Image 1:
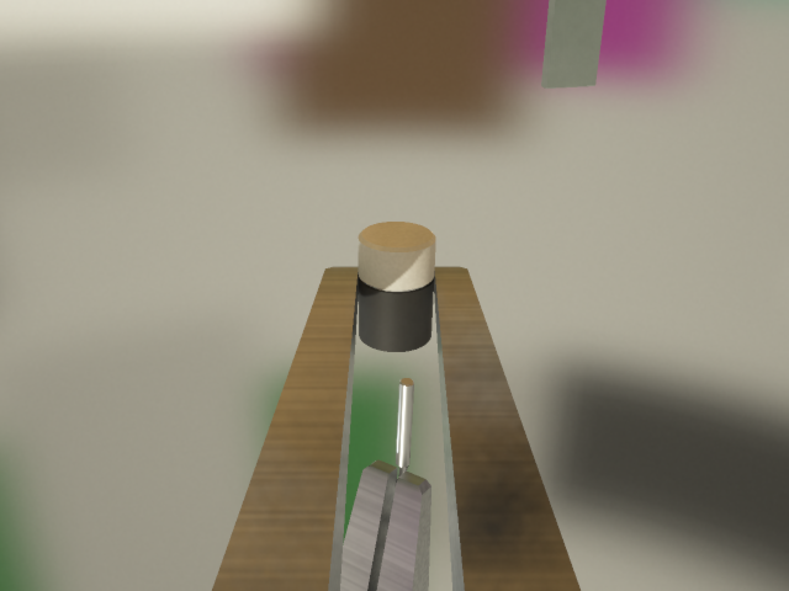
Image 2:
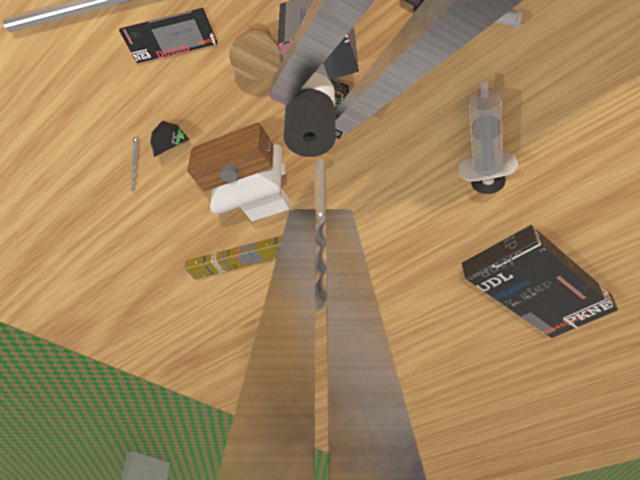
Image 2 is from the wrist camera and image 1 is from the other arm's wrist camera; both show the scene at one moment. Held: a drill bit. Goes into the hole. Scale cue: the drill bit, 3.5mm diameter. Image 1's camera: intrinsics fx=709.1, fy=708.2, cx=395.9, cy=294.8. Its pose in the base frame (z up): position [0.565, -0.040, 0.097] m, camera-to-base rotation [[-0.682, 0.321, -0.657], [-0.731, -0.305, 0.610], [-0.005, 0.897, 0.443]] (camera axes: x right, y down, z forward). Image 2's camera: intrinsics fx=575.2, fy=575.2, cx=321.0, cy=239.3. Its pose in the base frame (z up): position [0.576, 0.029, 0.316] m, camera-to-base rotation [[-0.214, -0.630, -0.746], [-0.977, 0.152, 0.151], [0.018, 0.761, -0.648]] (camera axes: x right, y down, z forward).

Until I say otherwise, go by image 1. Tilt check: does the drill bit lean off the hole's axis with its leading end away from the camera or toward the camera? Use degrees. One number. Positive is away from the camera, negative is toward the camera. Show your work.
Leading end at (406, 381)
20 mm back along its center line: (403, 451)
If it were straight, that would be at (404, 450)
The difference has a component of 1.6 px toward the camera
At about 2.65 px/mm, that's 1.6 / 2.65 = 0.6 mm
Its back end leans asin(0.6 / 20) = 2° that way, so its leading end points away from the camera
Final answer: 2
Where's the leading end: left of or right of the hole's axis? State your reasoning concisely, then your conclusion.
Leading end at (406, 381), hole at (395, 333)
Gap along the axis ≈ 11.7 mm
Pushed straight in, it lands at (408, 336)
Its miss has a component of 13.2 px right
Scale that way ≈ 4.47 px/mm
Offset = 13.2 / 4.47 = 3.0 mm
Final answer: Right
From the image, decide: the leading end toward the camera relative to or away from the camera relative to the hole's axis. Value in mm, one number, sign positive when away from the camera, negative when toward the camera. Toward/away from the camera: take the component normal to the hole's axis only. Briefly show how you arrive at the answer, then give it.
Image 1: leading end at (406, 381), hole at (395, 333)
Image 2: leading end at (320, 163), hole at (309, 137)
Let g be the gap along the axis, d the offset away from image 1's camera, and s the offset to the right in image 1
s ≈ 3.0 mm
In image 1 it looks 10.9 mm out along the axis: 0.87 g - 0.49 d + 0.01 s = 10.9
In image 2 it looks 7.5 mm out along the axis: 0.63 g + 0.68 d + 0.36 s = 7.5
Solving: g = 11.7 mm, d = -1.4 mm
Final answer: -1.4
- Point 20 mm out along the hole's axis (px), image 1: (393, 406)
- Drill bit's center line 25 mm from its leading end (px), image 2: (320, 222)
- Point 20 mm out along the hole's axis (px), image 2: (309, 181)
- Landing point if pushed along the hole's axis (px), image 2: (320, 137)
